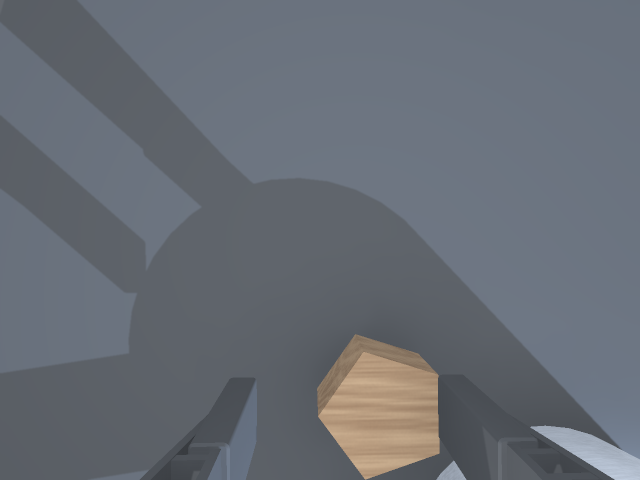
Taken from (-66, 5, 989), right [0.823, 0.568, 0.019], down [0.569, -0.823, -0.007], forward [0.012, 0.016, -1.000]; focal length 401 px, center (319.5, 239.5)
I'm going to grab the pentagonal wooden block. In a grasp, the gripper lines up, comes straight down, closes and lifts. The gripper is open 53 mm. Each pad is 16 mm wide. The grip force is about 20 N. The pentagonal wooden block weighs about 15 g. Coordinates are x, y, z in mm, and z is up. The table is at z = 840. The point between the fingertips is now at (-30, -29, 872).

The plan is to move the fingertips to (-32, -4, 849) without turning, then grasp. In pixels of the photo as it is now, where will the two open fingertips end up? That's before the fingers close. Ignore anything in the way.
(301, 319) and (452, 317)

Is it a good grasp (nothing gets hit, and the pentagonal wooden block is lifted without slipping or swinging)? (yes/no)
no
